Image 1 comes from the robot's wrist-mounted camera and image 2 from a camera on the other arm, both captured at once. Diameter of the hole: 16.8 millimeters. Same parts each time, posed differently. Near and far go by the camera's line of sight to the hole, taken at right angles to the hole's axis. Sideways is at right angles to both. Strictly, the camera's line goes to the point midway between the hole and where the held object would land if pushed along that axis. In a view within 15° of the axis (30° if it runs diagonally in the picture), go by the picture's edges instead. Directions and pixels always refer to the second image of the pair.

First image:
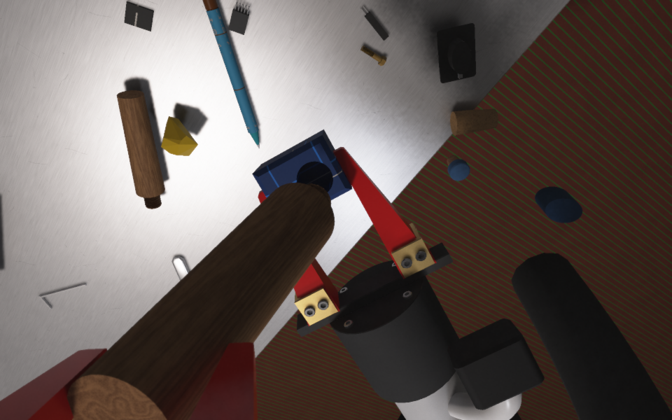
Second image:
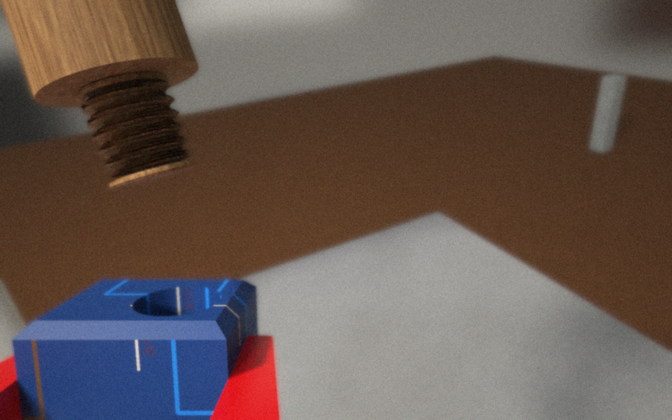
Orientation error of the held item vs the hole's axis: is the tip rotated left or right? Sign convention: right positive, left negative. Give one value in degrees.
+15

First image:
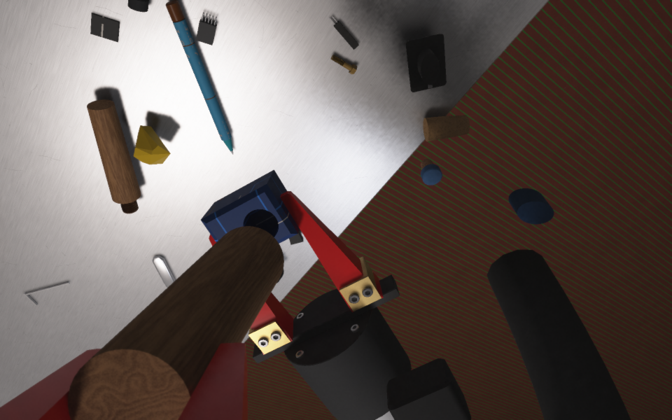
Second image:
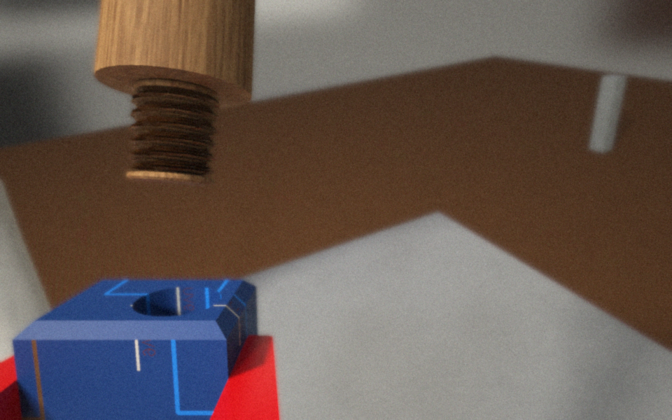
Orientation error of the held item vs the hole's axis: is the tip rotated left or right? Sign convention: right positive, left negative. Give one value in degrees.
-7

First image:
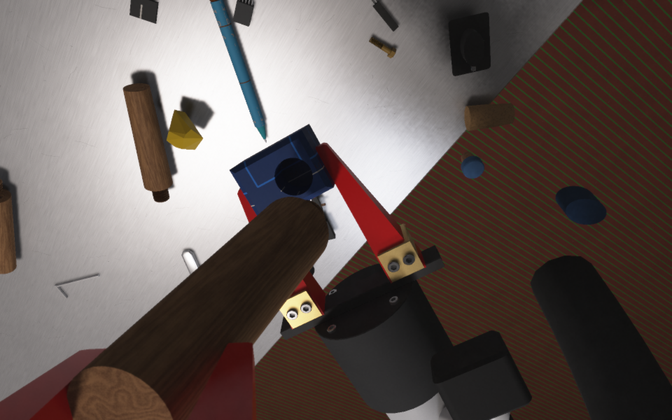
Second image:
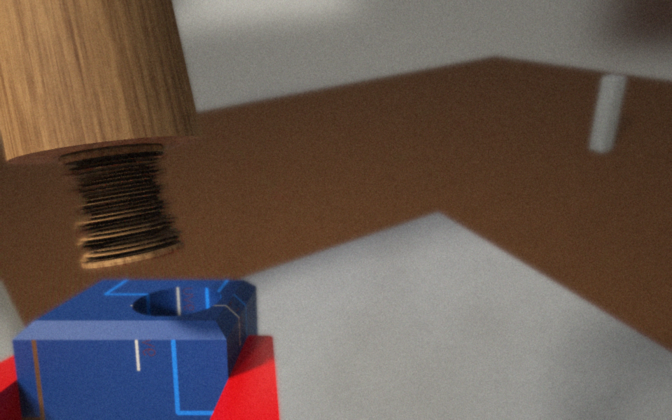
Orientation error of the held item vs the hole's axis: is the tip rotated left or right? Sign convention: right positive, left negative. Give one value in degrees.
+7

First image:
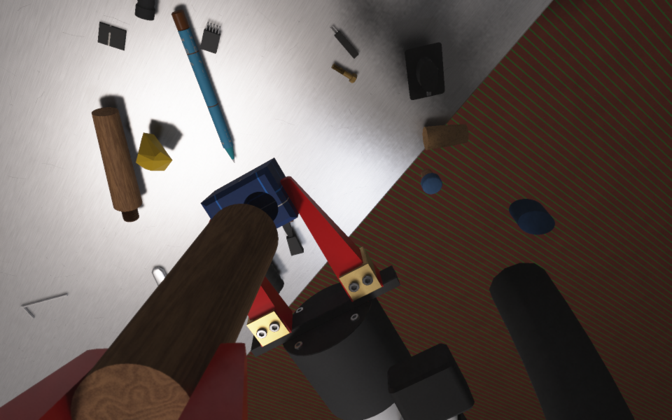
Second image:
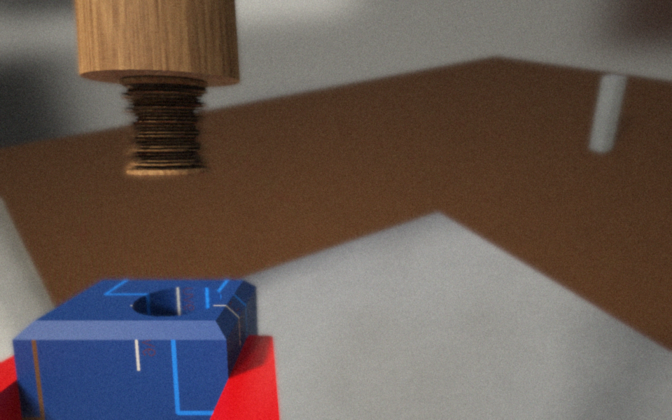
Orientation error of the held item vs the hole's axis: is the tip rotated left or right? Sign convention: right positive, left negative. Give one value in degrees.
0

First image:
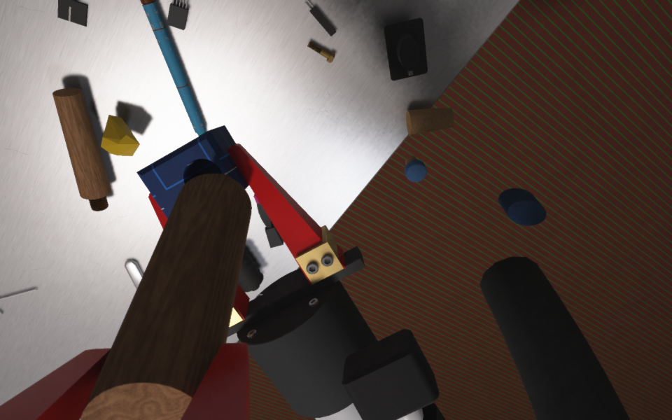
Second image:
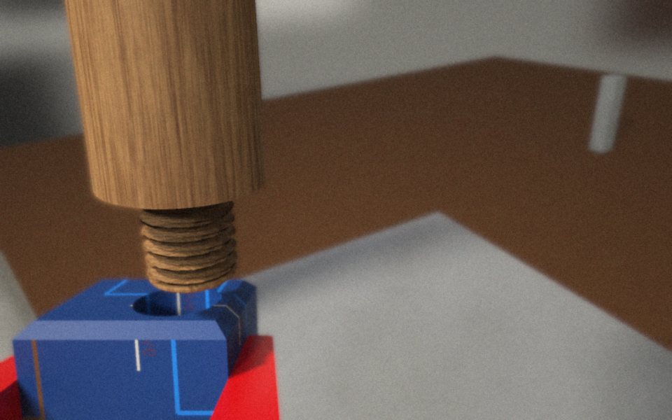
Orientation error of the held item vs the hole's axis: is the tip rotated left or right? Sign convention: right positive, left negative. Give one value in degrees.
+3
